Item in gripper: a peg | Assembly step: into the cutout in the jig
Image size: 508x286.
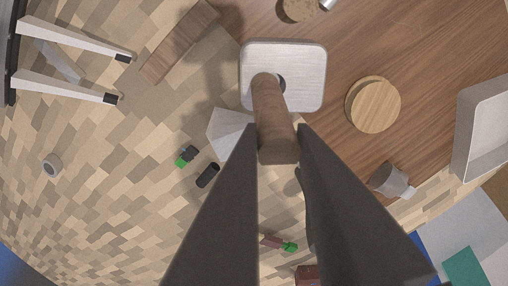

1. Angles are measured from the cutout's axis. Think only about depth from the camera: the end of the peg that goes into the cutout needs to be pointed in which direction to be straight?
Away from the camera
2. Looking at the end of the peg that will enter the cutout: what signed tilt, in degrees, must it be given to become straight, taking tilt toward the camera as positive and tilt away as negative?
-6°
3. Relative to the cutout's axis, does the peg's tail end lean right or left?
Right
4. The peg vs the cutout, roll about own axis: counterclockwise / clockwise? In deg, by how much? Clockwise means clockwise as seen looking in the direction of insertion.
0 degrees
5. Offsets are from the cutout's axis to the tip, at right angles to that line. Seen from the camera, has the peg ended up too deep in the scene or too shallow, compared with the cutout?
Too shallow
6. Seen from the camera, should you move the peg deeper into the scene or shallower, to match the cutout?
Deeper
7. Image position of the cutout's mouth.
(271, 86)
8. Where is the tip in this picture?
(264, 85)
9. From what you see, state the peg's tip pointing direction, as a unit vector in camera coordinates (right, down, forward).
[-0.05, -0.61, 0.79]
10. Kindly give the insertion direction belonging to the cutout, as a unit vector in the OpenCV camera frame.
[0.00, -0.53, 0.85]
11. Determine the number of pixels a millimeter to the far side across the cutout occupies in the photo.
1.2
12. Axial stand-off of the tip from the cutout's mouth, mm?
3 mm
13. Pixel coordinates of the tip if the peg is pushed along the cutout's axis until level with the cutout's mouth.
(264, 84)
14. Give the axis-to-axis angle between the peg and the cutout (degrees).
6
